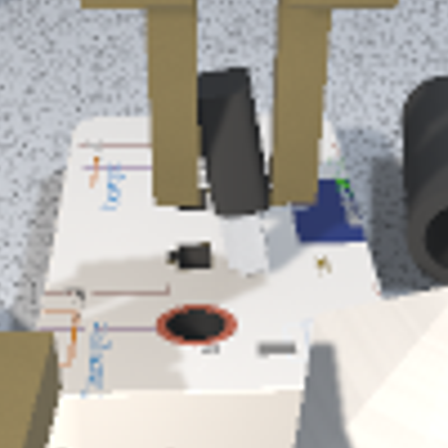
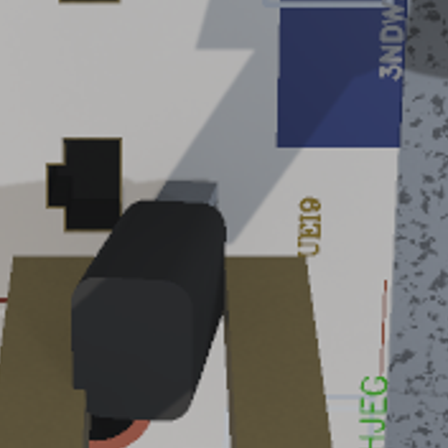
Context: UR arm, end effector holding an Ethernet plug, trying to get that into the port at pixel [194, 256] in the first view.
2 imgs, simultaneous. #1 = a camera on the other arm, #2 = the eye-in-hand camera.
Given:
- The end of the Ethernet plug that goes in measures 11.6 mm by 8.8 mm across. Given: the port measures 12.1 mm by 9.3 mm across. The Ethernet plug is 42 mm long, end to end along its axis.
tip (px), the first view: (253, 261)
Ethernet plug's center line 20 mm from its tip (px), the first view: (238, 179)
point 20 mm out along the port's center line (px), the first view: (192, 174)
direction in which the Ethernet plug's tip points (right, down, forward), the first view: [0.14, 0.86, 0.49]
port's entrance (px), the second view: (92, 185)
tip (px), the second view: (192, 223)
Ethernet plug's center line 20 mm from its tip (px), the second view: (167, 275)
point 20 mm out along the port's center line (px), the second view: (84, 232)
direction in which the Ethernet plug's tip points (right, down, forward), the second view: [0.17, -0.28, 0.95]
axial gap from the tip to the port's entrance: 1 mm
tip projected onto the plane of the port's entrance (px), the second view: (192, 221)
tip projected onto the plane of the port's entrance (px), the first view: (253, 265)
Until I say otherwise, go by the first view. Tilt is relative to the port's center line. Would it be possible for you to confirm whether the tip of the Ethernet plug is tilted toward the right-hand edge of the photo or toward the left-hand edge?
It is tilted toward the right-hand edge.
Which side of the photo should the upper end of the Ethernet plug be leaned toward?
The right.
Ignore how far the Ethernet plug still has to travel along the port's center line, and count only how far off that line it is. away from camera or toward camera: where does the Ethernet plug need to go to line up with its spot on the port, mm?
away from camera, 4 mm
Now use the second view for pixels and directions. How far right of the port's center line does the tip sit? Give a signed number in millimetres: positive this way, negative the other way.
13
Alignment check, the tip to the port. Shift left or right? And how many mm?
13 mm left
